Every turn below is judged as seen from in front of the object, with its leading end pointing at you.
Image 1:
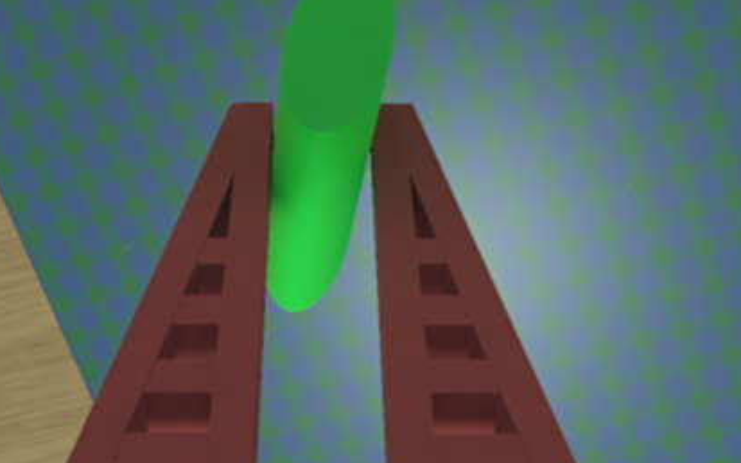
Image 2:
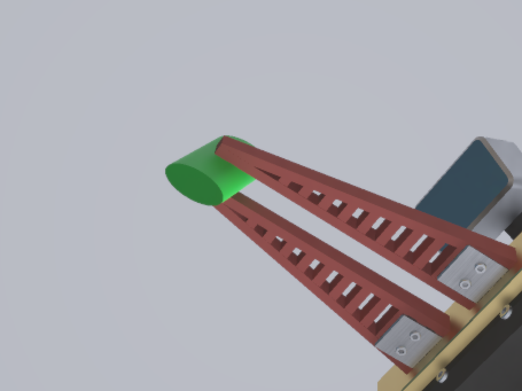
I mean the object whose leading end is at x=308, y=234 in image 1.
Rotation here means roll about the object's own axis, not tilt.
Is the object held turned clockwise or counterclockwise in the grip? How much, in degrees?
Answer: 12.7 deg counterclockwise
